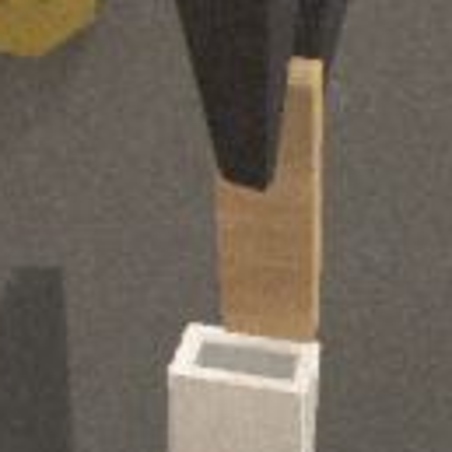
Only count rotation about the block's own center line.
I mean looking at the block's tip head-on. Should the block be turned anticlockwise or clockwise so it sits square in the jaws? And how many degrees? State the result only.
anticlockwise, 16 degrees
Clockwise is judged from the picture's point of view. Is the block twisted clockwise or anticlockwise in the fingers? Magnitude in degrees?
anticlockwise, 16 degrees
